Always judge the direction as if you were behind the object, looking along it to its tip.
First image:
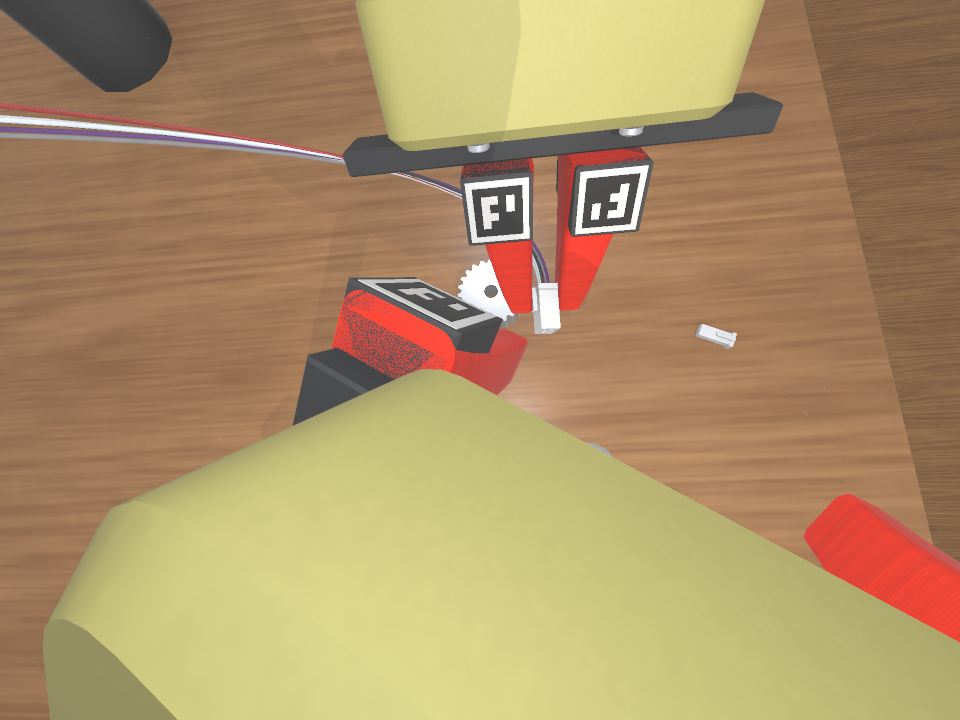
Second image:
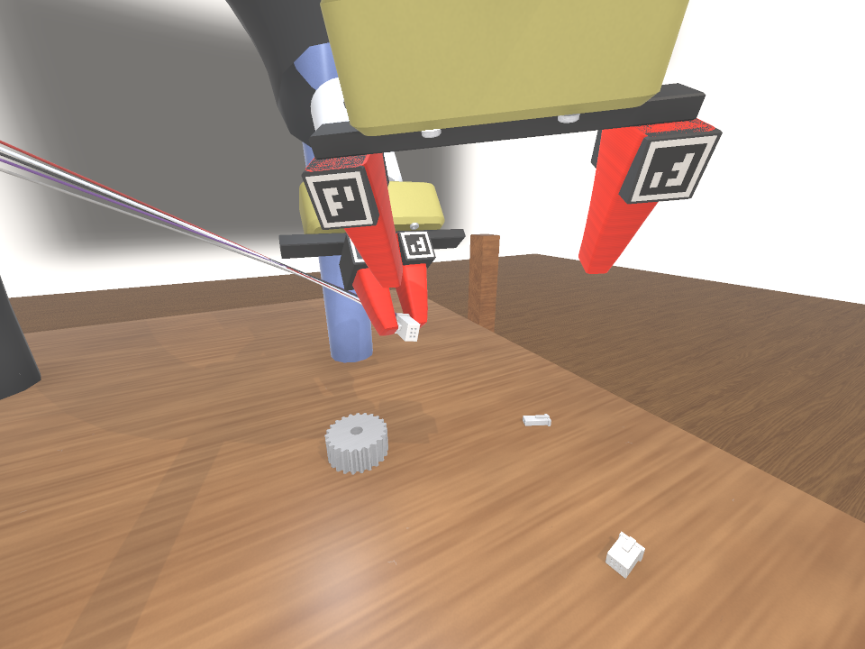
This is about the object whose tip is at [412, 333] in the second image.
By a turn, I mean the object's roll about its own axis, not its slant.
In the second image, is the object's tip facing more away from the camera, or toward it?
Toward

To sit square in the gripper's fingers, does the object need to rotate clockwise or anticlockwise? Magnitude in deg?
11.3 degrees clockwise
